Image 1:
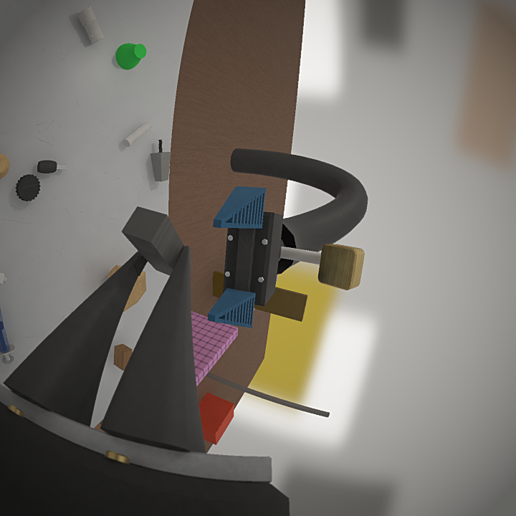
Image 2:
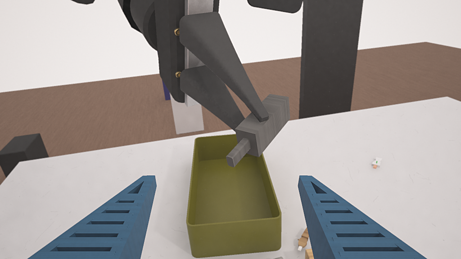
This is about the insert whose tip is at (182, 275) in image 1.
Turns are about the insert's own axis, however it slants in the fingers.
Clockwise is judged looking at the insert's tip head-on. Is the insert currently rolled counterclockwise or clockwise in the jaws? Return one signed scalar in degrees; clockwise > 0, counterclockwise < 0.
-19
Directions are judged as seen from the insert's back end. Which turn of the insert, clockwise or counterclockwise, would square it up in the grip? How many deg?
counterclockwise, 19°
